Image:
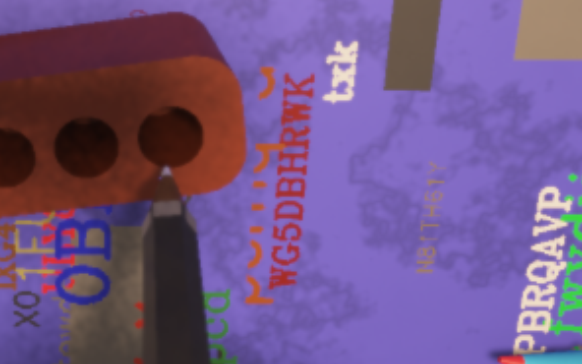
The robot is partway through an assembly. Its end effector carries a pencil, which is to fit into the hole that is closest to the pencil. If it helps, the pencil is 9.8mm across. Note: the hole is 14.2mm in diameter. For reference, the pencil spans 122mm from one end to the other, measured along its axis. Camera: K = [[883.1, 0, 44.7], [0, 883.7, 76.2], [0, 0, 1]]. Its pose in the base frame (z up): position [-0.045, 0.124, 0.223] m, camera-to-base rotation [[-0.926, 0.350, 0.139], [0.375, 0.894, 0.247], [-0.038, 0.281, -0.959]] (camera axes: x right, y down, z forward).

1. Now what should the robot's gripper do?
Swing the pencil's tail end 5° to the right and 4° nearer to the camera, pivoting on its leading end. Shift the pencil 2.6 mm to the right and 3.3 mm nearer to the camera. Then guide it straight in.
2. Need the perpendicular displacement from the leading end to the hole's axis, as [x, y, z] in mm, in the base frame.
[-2.9, -3.0, 0.0]
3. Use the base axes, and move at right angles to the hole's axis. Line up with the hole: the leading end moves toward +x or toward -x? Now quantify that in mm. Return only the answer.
2.9 mm -x
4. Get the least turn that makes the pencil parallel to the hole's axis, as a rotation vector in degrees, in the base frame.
[3, -5, 0]
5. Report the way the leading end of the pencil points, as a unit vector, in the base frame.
[-0.09, -0.05, -0.99]
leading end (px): (166, 168)
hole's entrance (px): (170, 137)
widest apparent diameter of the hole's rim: 66 px
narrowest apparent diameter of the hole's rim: 61 px
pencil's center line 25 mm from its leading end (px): (169, 232)
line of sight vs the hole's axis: 21°
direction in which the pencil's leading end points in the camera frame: [0.10, -0.36, 0.93]
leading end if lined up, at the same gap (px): (174, 151)
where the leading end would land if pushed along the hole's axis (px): (162, 154)
